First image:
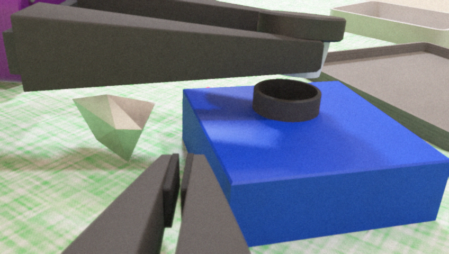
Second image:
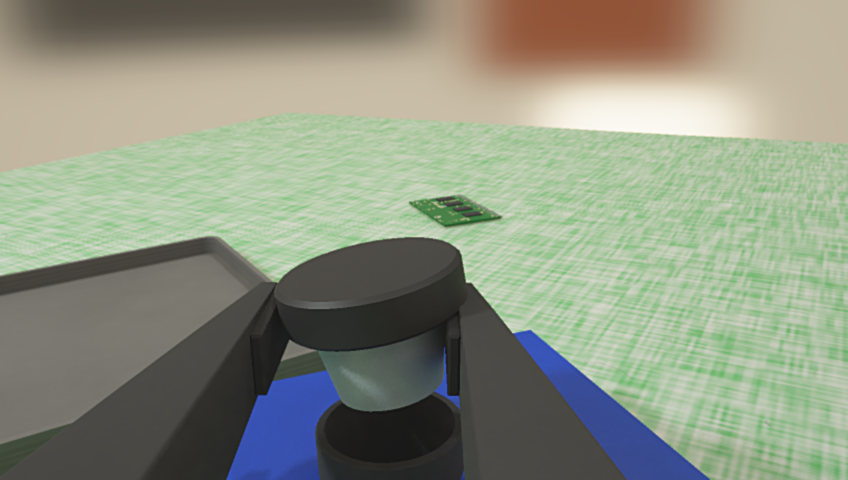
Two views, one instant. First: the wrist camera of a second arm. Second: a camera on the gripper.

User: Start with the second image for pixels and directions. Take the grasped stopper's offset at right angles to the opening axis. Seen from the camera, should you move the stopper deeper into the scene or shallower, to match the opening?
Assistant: Shallower

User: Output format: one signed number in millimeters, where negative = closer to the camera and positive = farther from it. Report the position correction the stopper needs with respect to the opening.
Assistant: -2.2

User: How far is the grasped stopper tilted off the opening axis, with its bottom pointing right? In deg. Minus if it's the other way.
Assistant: 8

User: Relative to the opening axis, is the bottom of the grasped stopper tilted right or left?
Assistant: right

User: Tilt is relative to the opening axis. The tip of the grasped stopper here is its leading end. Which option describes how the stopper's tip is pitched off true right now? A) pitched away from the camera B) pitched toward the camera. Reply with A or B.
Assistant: B

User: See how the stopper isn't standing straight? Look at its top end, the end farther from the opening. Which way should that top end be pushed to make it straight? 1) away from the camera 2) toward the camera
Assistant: 2
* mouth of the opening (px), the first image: x=287, y=89
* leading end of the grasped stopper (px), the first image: x=294, y=73
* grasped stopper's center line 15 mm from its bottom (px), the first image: x=298, y=41
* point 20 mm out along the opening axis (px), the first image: x=292, y=49
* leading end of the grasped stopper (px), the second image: x=391, y=382
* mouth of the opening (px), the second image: x=390, y=422
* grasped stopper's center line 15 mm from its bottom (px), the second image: x=378, y=320
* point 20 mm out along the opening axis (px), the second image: x=385, y=341
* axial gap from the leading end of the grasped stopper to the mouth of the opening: 8.7 mm
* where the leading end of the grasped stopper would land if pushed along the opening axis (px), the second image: x=393, y=416
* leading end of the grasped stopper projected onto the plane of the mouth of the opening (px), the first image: x=292, y=90

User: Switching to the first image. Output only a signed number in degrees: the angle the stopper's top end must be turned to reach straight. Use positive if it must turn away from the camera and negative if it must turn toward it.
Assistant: -8
